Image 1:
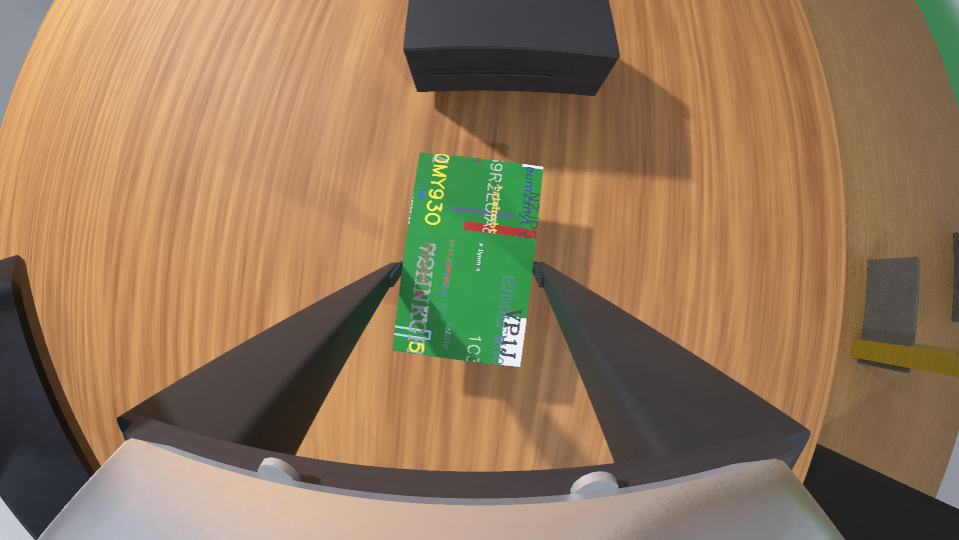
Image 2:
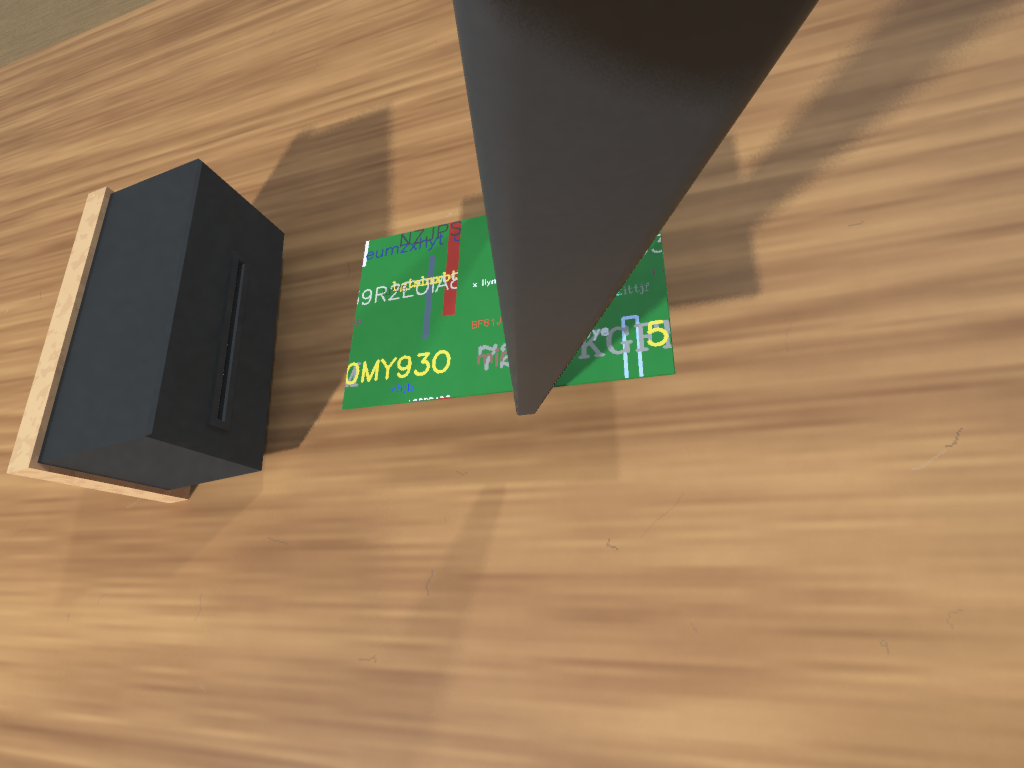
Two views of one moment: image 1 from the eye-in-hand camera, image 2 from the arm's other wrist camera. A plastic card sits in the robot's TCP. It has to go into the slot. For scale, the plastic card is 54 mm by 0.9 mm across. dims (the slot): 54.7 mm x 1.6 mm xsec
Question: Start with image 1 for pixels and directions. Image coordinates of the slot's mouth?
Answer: [491, 73]

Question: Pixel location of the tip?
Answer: [481, 158]

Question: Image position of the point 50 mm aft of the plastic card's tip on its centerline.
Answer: [466, 273]

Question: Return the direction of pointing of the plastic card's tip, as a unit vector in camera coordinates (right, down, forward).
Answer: [0.12, -0.99, 0.04]

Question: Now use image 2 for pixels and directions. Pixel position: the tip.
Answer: [355, 320]

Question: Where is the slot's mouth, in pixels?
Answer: [232, 335]

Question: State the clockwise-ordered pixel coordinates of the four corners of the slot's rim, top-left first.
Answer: [239, 263], [243, 265], [223, 417], [219, 416]

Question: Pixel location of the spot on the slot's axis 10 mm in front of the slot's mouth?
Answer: [259, 327]

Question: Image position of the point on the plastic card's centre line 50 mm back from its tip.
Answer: [520, 292]

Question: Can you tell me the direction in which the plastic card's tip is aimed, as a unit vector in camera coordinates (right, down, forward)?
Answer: [-0.94, 0.11, 0.32]

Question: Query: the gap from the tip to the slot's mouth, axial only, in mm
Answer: 41.7 mm

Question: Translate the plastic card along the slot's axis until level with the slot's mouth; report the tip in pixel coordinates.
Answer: [237, 353]

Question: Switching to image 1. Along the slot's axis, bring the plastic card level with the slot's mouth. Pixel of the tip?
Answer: [481, 76]

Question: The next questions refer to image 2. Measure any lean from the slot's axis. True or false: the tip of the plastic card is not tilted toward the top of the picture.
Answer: False

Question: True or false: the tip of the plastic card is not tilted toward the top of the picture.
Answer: False

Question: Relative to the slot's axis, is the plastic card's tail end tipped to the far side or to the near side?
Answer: near side

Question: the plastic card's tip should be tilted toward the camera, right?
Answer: yes

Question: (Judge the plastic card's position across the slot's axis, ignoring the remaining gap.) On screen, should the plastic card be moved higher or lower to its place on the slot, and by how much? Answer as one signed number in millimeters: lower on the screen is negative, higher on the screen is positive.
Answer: +5.6 mm

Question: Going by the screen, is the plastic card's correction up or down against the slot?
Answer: The correction is up on the screen.

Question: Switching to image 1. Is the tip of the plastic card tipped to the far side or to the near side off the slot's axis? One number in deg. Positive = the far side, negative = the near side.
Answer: +1
